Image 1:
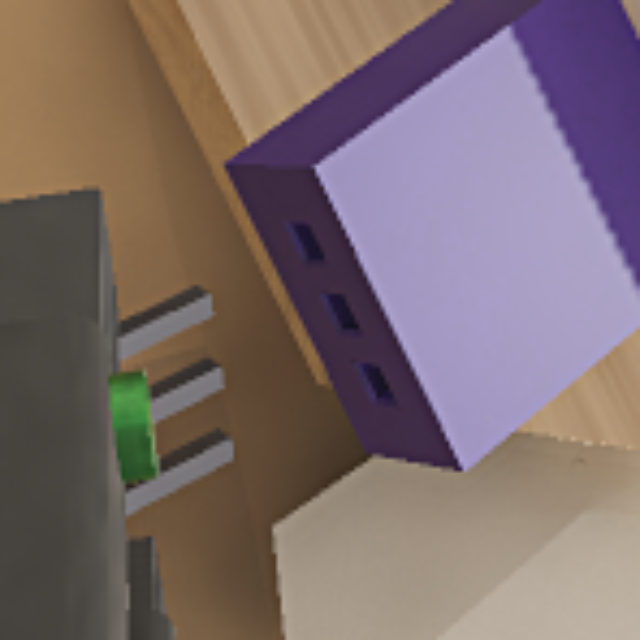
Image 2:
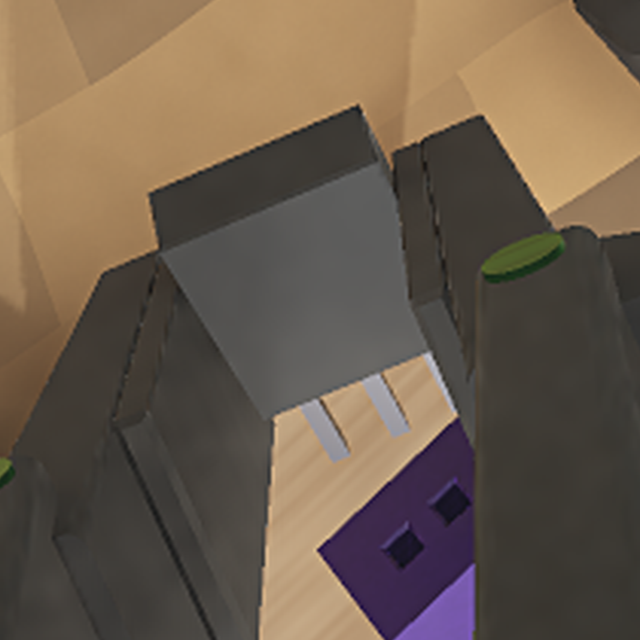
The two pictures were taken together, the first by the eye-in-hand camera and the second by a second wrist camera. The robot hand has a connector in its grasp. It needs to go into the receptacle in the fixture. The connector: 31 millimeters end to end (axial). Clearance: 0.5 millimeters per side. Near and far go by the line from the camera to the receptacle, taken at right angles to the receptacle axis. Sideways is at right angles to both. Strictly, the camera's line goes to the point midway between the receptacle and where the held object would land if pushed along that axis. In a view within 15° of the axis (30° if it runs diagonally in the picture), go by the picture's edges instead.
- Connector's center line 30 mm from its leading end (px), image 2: (262, 180)
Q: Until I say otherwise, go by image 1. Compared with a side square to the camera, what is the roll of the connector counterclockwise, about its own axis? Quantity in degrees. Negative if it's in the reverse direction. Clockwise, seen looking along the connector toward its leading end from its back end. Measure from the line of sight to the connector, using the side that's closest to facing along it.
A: -35
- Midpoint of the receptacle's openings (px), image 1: (341, 314)
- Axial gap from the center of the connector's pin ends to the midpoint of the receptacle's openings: 8.5 mm
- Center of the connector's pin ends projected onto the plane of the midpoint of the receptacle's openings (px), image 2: (446, 475)
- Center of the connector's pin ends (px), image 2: (399, 427)
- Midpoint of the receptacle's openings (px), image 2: (450, 502)
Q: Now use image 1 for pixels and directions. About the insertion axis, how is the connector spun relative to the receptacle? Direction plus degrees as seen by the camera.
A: CW 19°
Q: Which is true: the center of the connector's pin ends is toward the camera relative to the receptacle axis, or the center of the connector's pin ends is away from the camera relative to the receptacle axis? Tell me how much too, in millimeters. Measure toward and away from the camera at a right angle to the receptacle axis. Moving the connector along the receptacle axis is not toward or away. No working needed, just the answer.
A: Away, 1.6 mm
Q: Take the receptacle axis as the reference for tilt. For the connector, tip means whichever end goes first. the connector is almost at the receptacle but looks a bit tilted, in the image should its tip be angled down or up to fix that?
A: its tip should be angled up.
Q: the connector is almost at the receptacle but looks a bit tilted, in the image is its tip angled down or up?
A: its tip is angled down.
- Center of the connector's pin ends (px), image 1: (215, 372)
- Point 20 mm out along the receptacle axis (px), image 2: (333, 384)
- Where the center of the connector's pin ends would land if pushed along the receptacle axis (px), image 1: (315, 296)
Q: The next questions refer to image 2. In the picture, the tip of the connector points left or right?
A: left
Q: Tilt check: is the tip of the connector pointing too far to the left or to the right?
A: left
